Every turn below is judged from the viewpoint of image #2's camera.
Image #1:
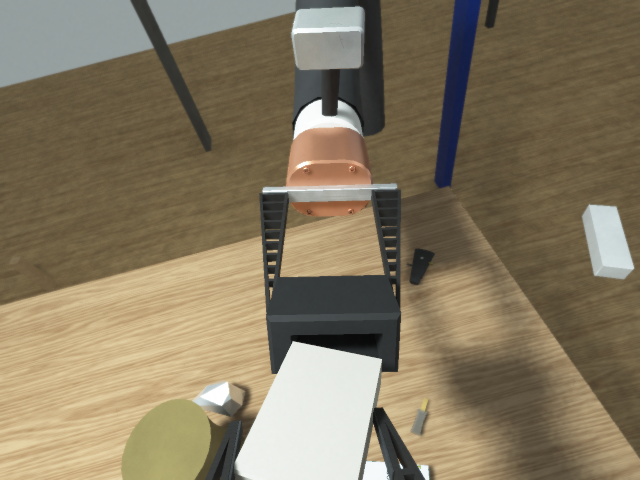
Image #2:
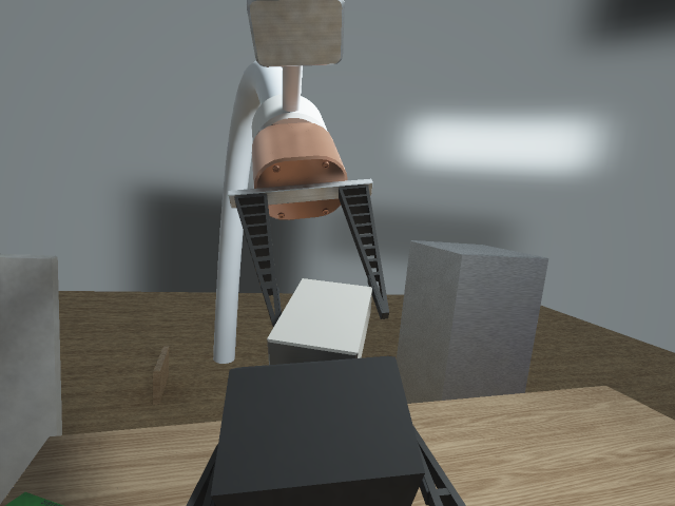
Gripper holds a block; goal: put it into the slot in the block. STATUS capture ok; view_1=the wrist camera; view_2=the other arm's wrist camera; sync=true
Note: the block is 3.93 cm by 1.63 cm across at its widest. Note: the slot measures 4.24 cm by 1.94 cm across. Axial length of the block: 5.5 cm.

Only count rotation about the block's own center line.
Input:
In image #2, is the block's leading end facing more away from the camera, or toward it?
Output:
toward
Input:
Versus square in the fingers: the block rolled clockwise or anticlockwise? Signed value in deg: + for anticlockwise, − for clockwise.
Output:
-4
